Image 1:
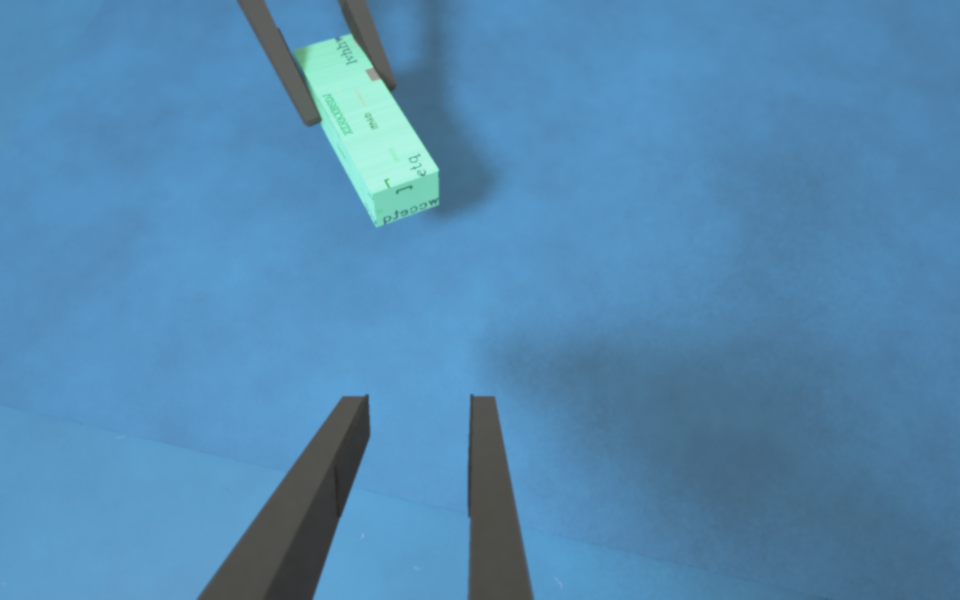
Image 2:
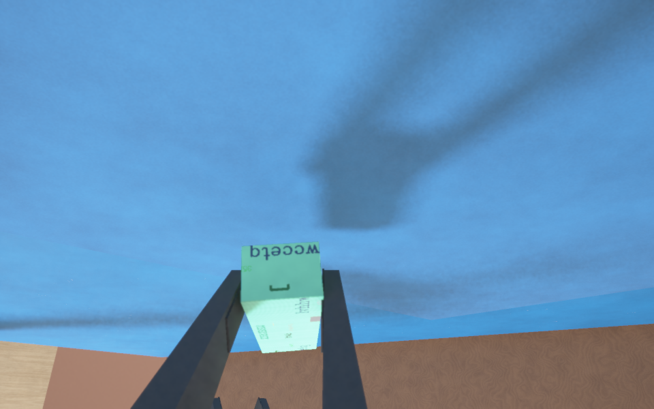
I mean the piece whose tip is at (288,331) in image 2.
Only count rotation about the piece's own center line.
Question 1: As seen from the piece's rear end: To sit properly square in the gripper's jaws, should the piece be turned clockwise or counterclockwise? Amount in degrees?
5° clockwise
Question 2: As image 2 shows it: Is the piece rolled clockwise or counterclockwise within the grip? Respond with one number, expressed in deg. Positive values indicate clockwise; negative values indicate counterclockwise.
-5
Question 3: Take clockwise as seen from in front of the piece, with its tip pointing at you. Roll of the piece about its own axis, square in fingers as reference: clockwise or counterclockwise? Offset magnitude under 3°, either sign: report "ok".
Clockwise
